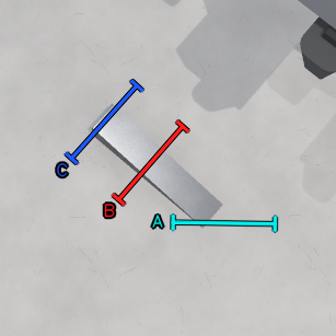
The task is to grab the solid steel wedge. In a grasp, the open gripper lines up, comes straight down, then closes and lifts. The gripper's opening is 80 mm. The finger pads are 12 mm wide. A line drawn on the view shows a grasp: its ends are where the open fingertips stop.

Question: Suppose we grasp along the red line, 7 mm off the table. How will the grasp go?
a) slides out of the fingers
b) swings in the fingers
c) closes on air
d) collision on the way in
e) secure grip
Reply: e
